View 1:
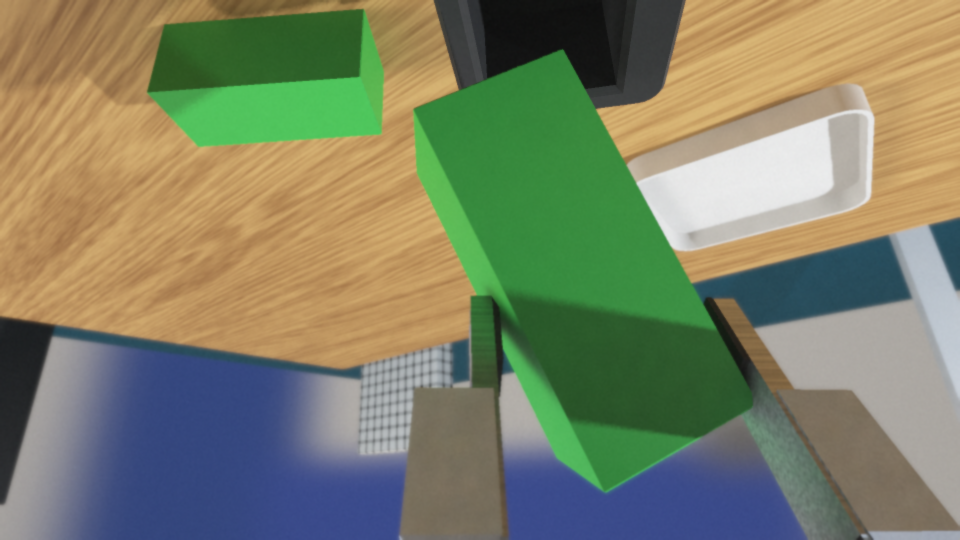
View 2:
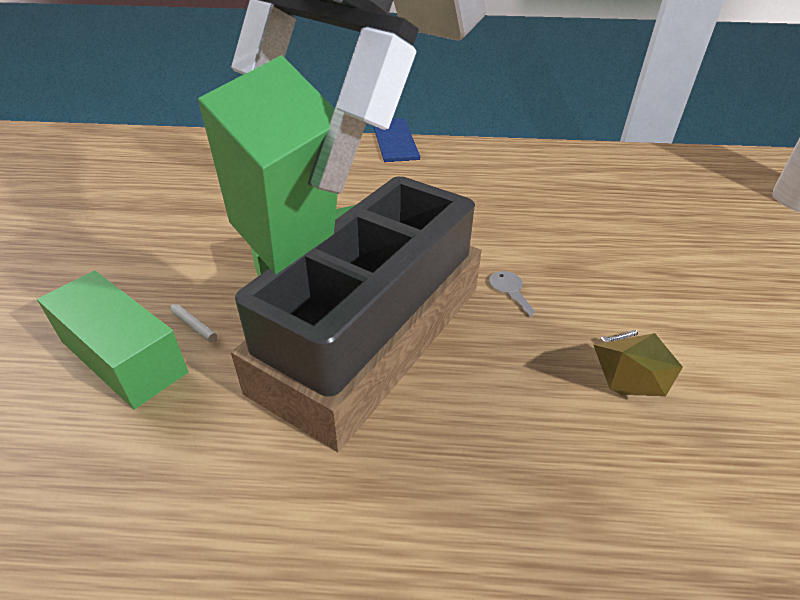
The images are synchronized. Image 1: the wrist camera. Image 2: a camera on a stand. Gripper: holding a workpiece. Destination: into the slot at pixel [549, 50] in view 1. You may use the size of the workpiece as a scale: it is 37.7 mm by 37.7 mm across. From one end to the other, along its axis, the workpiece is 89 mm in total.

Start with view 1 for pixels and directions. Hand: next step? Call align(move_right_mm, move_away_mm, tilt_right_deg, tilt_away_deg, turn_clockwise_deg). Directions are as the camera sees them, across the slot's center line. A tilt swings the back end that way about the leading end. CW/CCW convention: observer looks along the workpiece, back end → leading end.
align(20.1, 5.6, -22, -17, -12)
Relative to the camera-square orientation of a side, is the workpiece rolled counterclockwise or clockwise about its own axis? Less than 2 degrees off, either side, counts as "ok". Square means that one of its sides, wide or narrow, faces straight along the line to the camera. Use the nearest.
clockwise
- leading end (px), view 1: [480, 116]
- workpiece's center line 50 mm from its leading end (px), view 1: [569, 288]
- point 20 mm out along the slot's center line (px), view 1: [556, 107]
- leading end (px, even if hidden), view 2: [282, 228]
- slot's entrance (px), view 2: [308, 285]
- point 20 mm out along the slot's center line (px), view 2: [304, 254]
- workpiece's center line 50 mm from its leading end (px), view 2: [277, 171]
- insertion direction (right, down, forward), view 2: [-0.01, 0.75, 0.66]
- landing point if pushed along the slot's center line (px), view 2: [288, 266]
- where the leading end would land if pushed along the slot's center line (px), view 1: [477, 44]
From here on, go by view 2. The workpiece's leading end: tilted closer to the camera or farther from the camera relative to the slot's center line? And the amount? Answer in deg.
farther, 27 degrees
